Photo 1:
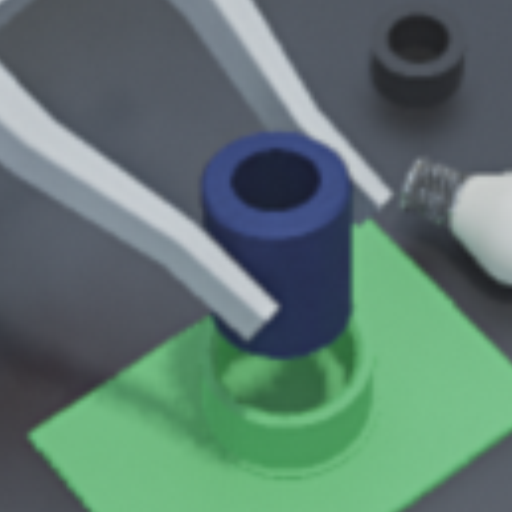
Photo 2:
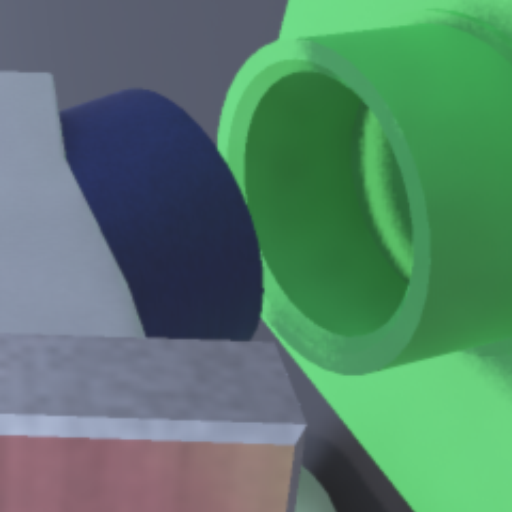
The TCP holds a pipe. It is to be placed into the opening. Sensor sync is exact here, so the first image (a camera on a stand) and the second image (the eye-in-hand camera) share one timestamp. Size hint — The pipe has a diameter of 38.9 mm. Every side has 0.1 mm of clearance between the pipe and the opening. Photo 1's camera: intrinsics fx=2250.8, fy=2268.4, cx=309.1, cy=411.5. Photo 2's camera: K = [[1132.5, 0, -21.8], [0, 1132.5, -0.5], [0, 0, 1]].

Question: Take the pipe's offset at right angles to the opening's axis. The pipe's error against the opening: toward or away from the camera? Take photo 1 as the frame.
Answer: Toward
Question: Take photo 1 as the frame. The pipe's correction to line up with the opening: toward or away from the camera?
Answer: Away
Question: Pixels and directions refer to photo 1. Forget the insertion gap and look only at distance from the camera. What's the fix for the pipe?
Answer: Move it away from the camera.
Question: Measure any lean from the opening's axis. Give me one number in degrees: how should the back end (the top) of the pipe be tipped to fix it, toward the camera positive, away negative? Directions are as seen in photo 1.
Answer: +10°
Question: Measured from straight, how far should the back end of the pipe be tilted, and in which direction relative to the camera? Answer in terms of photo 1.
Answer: 10°, toward the camera
